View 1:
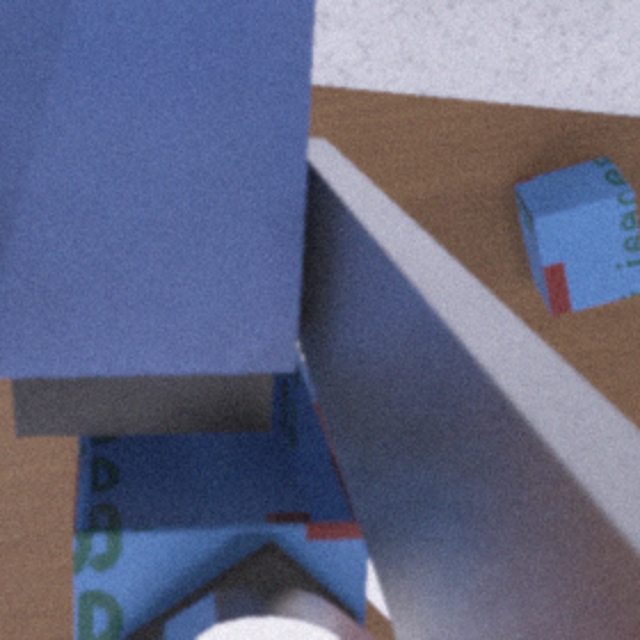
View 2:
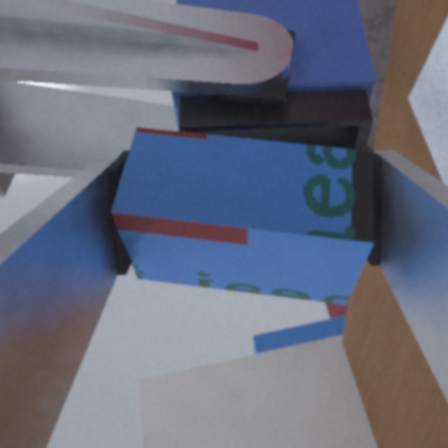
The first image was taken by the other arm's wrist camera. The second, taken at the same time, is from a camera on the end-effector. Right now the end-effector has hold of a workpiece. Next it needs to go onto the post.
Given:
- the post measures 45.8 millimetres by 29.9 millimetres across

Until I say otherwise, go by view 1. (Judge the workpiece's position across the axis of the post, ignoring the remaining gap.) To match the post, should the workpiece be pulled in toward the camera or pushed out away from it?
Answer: Pushed out

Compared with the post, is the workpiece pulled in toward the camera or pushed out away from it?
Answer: Pulled in

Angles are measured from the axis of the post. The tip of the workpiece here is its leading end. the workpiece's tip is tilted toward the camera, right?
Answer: no

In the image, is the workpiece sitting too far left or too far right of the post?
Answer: Right

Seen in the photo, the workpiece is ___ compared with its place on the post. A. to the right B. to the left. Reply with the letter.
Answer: A

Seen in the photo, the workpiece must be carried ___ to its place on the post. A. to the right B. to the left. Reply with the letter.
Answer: B
